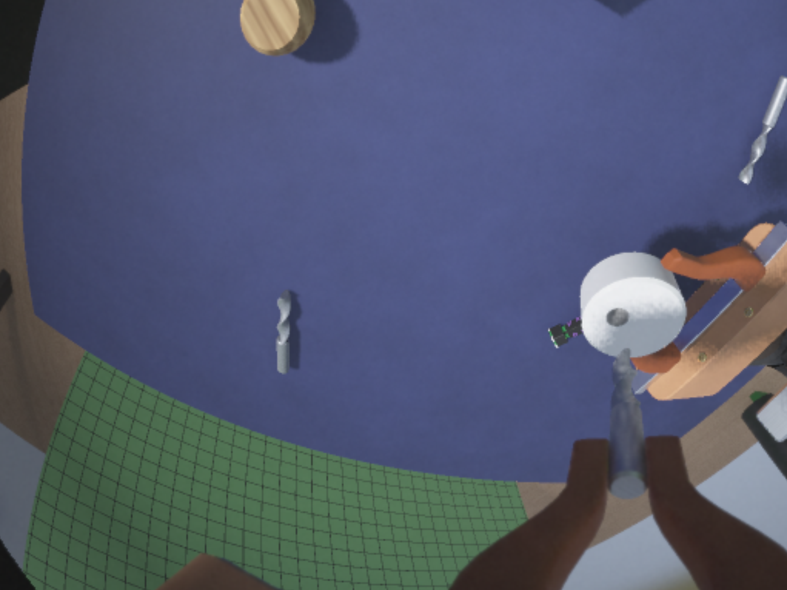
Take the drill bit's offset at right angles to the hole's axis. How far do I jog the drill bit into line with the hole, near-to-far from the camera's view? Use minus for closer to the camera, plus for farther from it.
-4.6 mm

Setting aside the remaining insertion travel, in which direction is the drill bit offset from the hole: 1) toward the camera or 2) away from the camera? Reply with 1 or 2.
2

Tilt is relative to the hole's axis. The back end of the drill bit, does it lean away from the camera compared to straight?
No

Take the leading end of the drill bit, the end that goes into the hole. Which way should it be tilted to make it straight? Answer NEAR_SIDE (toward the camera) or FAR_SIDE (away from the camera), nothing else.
NEAR_SIDE

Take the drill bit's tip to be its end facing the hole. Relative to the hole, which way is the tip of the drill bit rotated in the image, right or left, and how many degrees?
Right, 3.1 degrees
